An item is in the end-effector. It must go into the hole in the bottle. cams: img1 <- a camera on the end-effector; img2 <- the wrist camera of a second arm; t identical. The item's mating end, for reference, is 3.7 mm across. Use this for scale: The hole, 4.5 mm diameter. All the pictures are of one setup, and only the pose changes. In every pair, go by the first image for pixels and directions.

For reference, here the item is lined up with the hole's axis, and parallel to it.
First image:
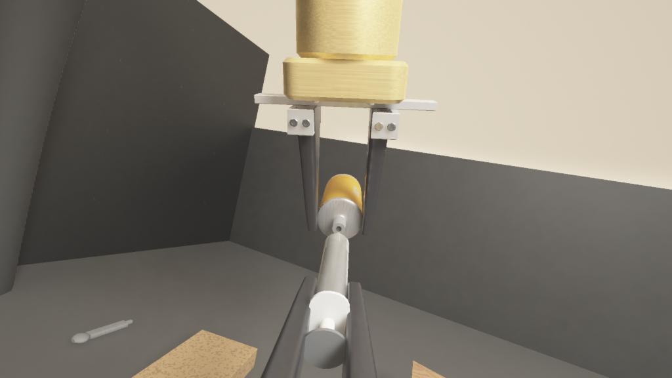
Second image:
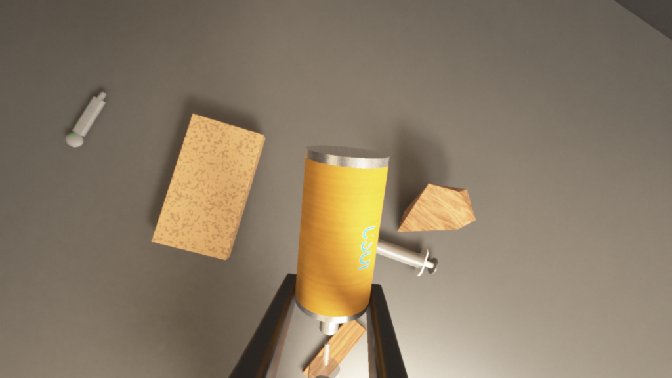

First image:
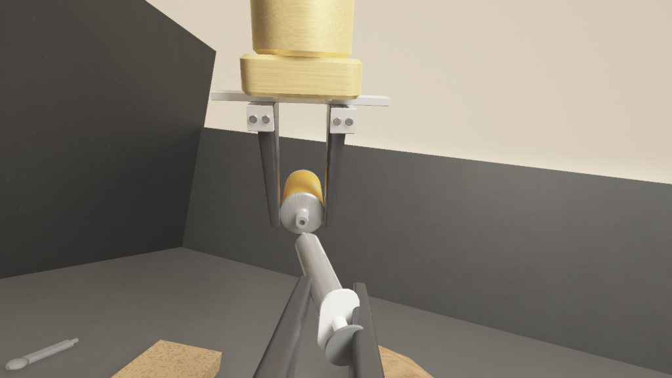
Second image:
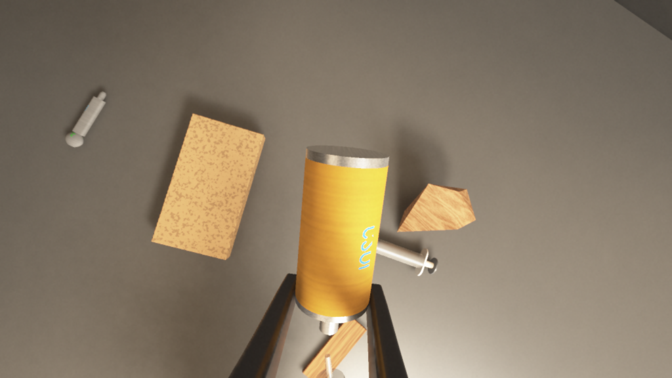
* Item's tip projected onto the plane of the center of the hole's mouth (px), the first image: (303, 223)
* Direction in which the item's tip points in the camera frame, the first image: [-0.27, -0.31, 0.91]

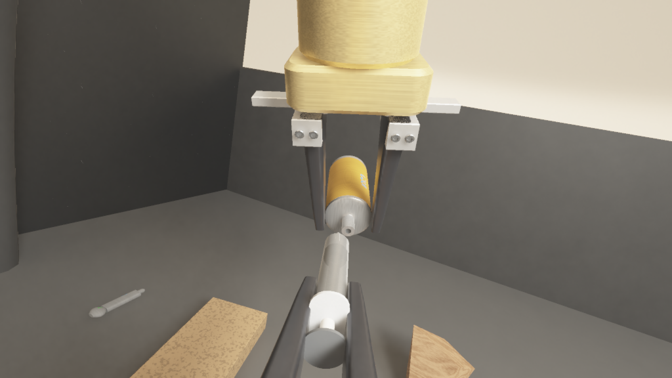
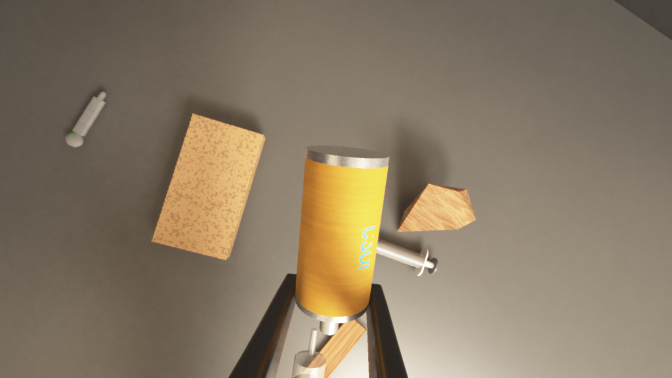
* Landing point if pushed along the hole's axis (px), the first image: (338, 231)
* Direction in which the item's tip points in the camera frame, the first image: [0.06, -0.31, 0.95]

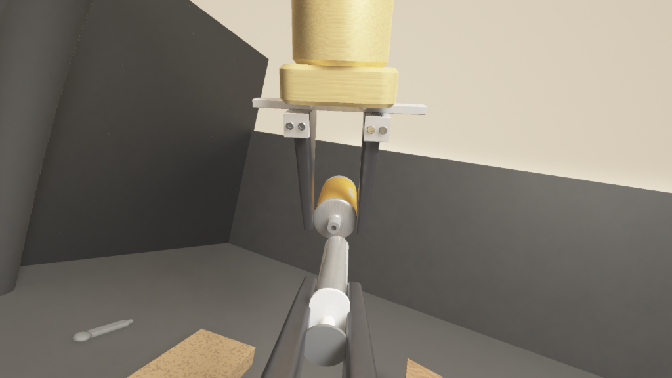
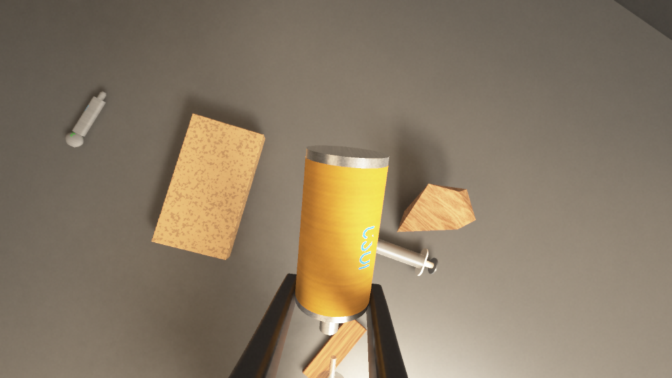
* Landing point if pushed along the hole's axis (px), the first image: (338, 227)
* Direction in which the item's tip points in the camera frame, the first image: [0.06, -0.27, 0.96]

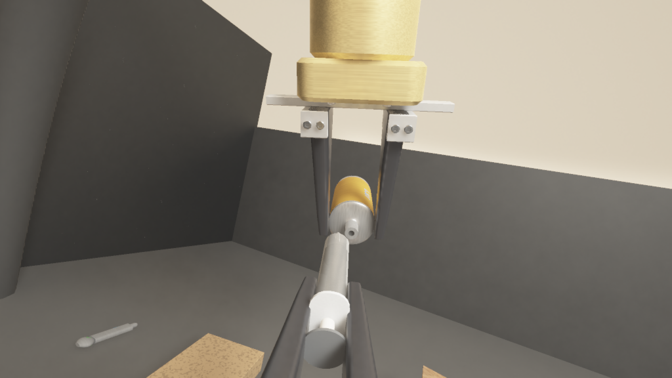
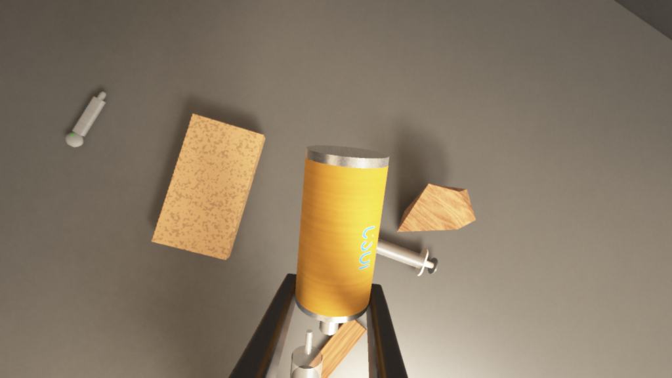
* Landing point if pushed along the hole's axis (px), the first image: (338, 232)
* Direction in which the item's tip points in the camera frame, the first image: [0.06, -0.31, 0.95]

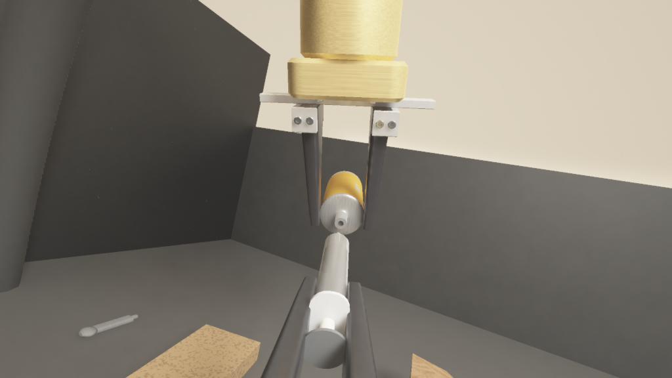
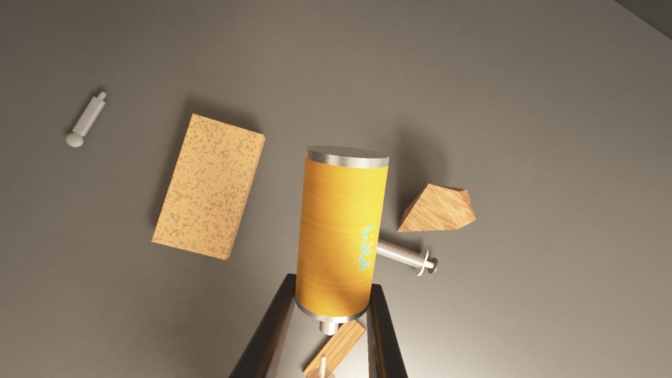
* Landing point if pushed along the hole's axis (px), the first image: (339, 224)
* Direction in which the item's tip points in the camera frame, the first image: [0.06, -0.31, 0.95]
